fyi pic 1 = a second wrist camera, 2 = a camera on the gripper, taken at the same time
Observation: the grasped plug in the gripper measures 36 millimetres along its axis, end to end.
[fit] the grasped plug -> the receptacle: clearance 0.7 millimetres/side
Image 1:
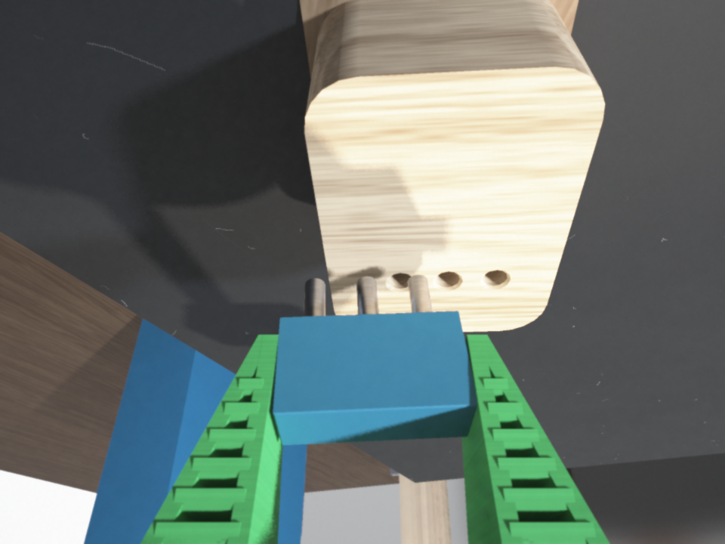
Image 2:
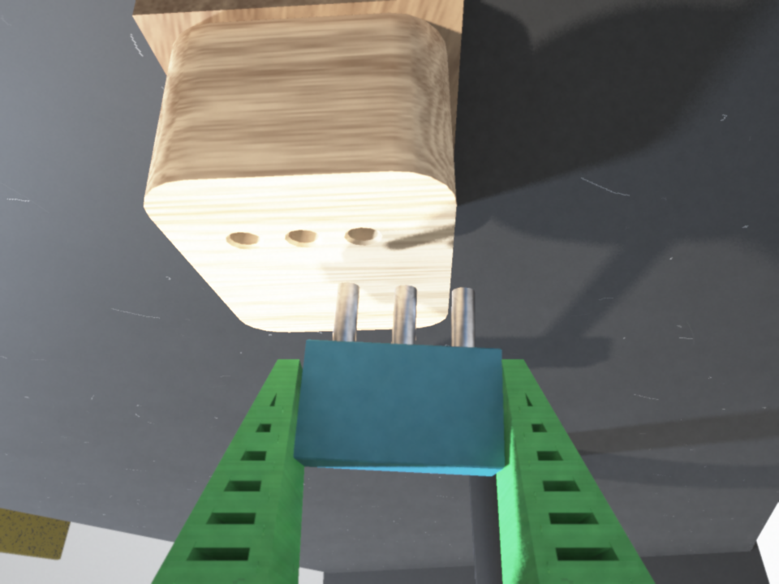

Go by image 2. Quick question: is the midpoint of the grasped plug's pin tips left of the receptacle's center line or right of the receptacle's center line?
right

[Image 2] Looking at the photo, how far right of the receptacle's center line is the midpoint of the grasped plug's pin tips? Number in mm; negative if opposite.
21

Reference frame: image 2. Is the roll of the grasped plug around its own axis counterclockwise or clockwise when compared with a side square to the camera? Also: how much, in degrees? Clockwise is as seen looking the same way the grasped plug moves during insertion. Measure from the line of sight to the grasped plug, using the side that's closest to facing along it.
0.2° clockwise

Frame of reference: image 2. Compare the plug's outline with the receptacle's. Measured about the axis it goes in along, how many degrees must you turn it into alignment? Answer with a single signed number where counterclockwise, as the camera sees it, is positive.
+3.4 degrees

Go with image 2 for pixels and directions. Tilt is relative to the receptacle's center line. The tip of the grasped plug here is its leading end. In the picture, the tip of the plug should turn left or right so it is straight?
left

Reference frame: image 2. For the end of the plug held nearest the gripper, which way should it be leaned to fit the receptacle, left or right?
right

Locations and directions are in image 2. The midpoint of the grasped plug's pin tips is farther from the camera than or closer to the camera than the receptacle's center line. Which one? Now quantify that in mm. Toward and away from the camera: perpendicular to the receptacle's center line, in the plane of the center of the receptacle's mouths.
7 mm farther
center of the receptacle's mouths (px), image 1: x=447, y=281
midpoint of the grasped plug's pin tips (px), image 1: x=366, y=283
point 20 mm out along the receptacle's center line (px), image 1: x=455, y=346
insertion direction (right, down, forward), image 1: [0.01, -0.74, 0.67]
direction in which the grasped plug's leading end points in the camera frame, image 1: [-0.05, -0.74, 0.67]
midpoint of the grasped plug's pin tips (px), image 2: x=405, y=289
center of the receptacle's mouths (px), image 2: x=303, y=238
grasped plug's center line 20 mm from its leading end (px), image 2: x=401, y=383
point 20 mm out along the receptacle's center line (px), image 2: x=298, y=333
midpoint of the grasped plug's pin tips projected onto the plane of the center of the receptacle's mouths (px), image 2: x=405, y=256
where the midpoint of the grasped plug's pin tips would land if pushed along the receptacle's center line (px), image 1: x=366, y=258
